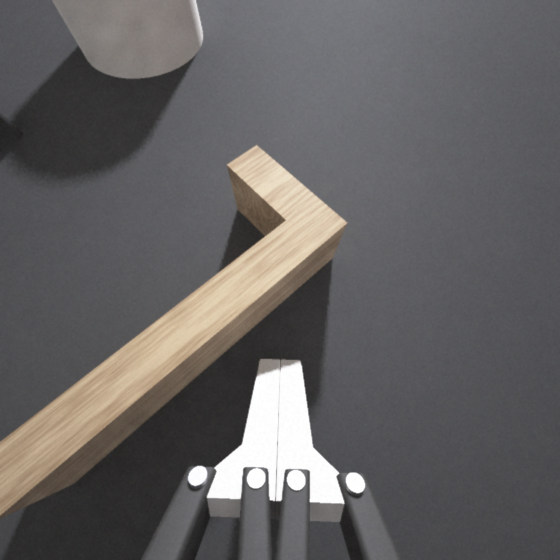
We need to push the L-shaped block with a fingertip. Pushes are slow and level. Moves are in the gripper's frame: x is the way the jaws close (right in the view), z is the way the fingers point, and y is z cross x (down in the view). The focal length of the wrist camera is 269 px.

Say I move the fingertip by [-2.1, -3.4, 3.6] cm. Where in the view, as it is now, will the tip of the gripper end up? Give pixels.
[242, 260]

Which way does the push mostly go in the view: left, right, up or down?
up

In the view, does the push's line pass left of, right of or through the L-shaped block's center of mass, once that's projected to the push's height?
Right of it

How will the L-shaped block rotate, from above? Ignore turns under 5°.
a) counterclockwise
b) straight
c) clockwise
a

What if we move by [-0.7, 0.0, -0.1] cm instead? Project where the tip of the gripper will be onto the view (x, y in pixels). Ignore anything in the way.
[264, 368]

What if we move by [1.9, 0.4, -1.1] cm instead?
[326, 397]
